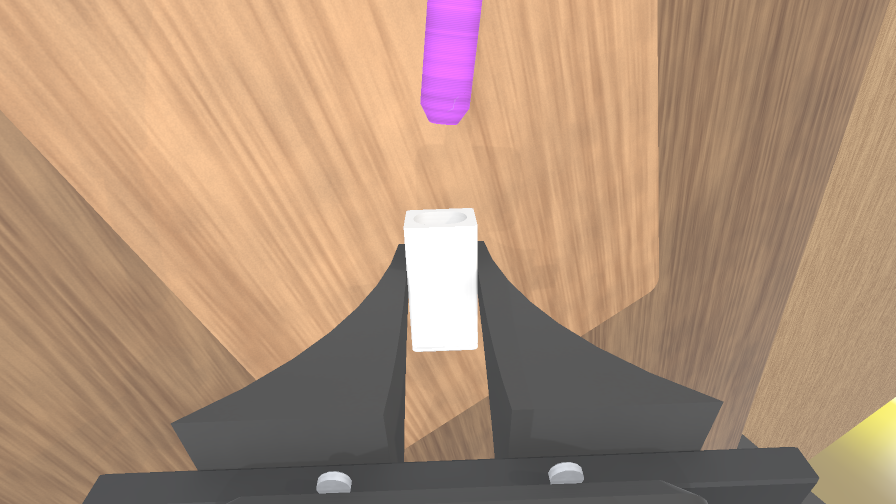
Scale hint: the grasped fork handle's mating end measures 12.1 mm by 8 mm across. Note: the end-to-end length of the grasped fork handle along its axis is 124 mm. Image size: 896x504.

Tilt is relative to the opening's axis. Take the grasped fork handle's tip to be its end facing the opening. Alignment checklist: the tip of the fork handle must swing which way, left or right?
right
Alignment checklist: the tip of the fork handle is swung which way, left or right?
left
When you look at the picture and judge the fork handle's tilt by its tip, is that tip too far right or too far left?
The tip is too far left.
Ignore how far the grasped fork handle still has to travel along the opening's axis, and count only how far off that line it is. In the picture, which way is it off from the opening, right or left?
right
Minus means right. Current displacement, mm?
-1.7 mm
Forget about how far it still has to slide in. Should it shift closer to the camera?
Yes
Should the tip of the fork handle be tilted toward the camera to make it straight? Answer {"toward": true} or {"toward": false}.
{"toward": true}
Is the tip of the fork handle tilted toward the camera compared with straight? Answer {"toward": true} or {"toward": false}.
{"toward": false}
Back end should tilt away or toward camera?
away
